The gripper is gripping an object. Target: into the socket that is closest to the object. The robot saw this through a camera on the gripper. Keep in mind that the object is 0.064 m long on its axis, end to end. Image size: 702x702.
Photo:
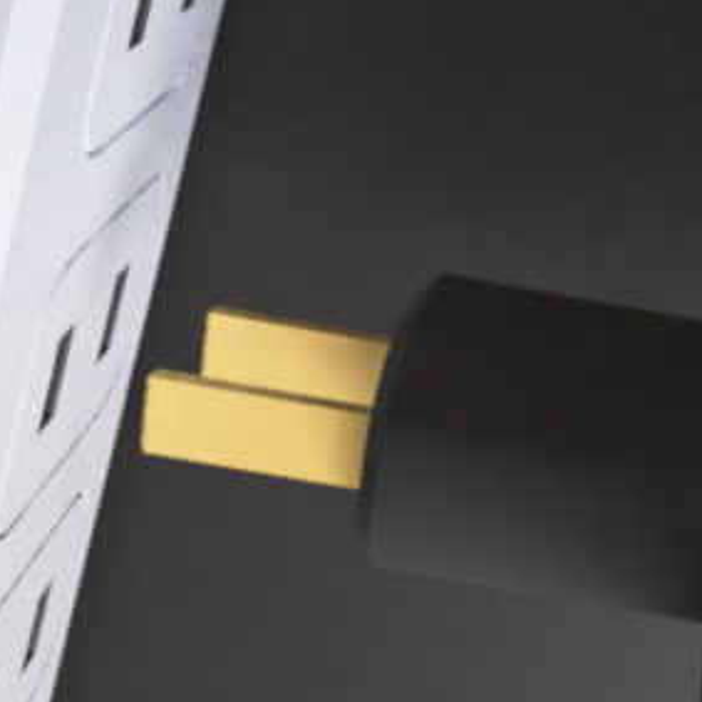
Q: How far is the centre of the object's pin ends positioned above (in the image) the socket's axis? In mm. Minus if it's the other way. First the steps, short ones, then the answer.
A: Leading end at (177, 374), socket at (86, 344)
Gap along the axis ≈ 7.1 mm
Pushed straight in, it lands at (85, 350)
Its miss has a component of 6.4 px toward the bottom of the picture
Scale that way ≈ 13.11 px/mm
Offset = 6.4 / 13.11 = 0.5 mm
So: -0.5
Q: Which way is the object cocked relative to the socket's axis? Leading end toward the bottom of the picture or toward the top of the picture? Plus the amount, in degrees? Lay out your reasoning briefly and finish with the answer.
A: Leading end at (177, 374)
30 mm back along its center line: (550, 440)
If it were straight, that would be at (543, 470)
The difference has a component of 30.8 px toward the top of the picture
At about 12.55 px/mm, that's 30.8 / 12.55 = 2.5 mm
Its back end leans asin(2.5 / 30) = 5° that way, so its leading end points toward the bottom of the picture
So: Down, 5°
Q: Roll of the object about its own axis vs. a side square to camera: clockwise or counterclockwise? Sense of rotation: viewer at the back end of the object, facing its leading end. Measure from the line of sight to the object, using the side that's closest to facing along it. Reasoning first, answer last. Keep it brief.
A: Across its leading end, its midline runs from (174, 410) to (180, 338)
Square to the camera, that would run from (167, 414) to (187, 335)
So it's rolled about 28° counterclockwise
So: Counterclockwise
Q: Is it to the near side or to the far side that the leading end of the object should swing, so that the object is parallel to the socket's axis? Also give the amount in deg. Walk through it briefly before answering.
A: If it were straight, the object would be seen about 81° from end-on
It's seen about 74° from end-on
Its back end leans 81 - 74 = 7° to the near side, so its leading end points to the far side
So: Near side, 7°
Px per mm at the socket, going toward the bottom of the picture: 13.1
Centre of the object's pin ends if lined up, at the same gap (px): (178, 368)
